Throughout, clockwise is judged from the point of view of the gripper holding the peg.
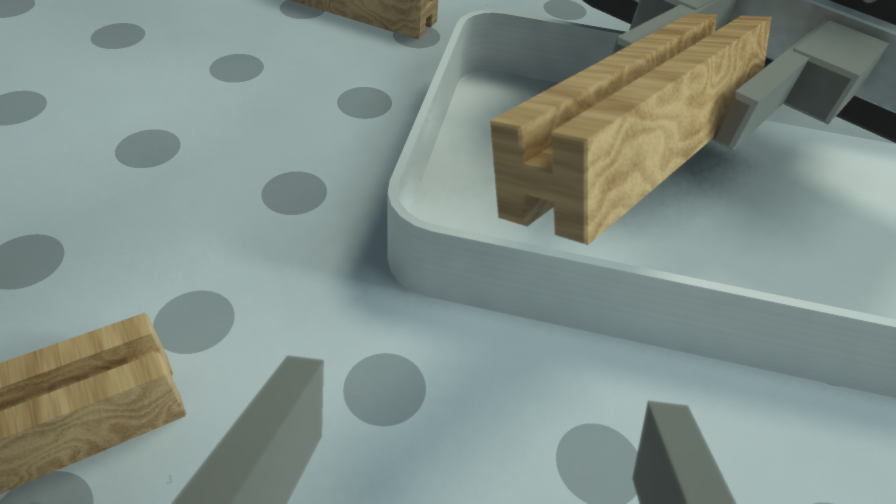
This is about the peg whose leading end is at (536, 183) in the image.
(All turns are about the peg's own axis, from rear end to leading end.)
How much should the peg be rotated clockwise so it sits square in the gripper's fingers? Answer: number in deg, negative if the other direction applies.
-18.8
